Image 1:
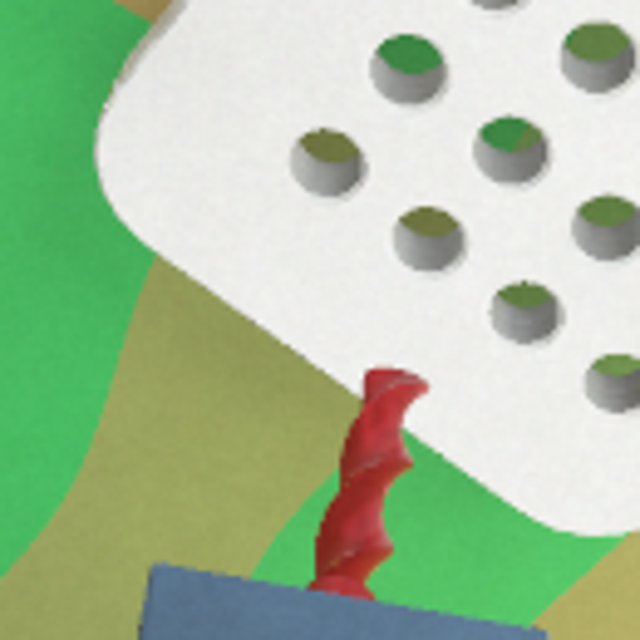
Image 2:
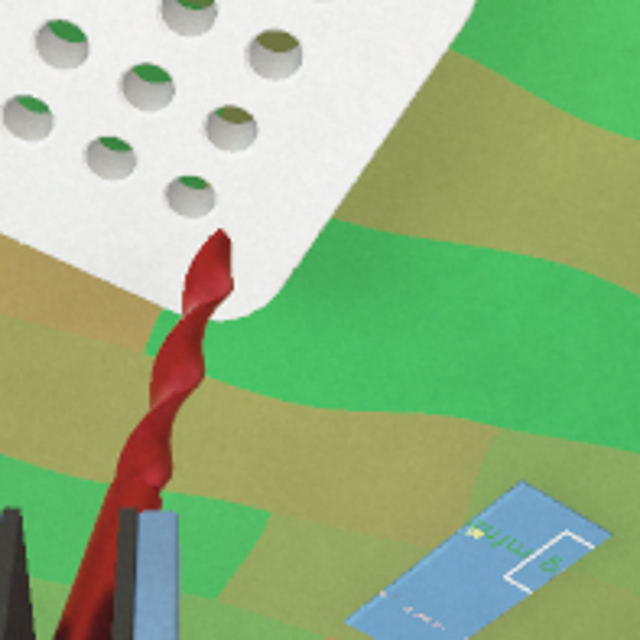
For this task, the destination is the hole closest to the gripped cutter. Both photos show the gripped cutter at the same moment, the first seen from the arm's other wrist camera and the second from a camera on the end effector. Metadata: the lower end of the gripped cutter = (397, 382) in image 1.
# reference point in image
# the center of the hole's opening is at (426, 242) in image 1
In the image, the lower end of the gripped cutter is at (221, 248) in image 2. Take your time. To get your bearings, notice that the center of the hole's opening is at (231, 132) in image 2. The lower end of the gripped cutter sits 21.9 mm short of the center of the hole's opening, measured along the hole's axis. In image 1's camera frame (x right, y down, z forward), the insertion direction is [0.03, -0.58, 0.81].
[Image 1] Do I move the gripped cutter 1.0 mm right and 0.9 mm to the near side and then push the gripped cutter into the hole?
No. Swing the gripped cutter's tail end 3 degrees right and 8 degrees to the far side, pivoting on its leading end. Then make that move, and push it straight in.
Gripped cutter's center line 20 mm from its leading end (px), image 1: (367, 496)
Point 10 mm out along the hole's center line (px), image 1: (419, 299)
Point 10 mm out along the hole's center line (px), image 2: (223, 179)
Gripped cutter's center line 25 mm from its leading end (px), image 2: (165, 410)
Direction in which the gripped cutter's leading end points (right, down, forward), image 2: [0.24, -0.75, 0.62]
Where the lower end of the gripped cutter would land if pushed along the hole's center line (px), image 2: (239, 139)
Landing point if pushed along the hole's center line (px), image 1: (414, 250)
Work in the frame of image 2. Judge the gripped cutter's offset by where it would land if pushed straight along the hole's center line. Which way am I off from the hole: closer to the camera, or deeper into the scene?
Deeper into the scene.
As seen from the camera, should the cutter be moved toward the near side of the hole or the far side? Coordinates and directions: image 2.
near
